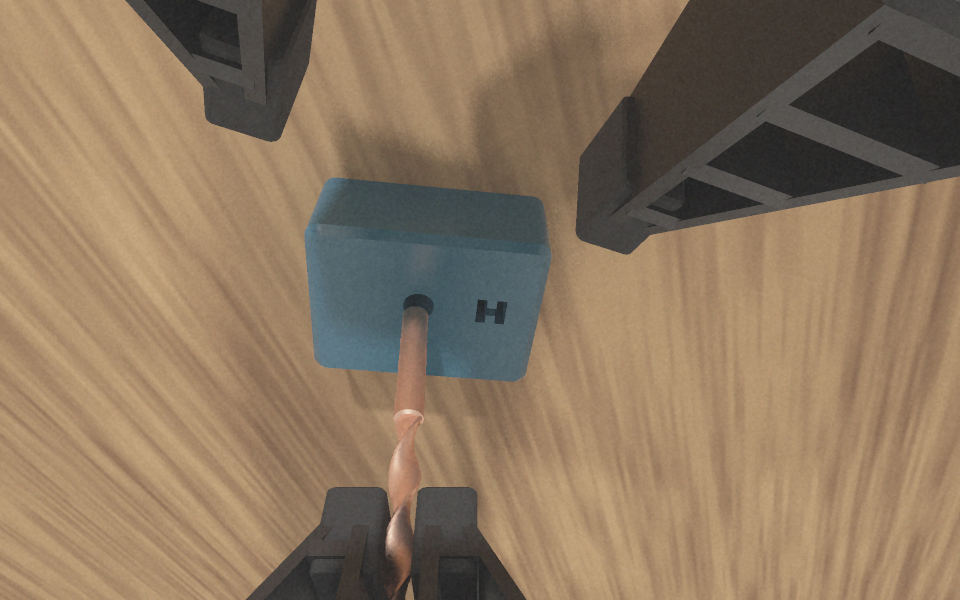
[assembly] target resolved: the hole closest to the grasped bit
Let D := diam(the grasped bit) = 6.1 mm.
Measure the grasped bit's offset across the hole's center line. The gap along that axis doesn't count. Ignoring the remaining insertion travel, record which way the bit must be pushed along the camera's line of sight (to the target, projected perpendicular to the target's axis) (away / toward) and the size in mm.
Away, 0.6 mm
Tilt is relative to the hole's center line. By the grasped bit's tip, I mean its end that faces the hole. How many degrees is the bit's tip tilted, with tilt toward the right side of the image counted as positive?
-2°
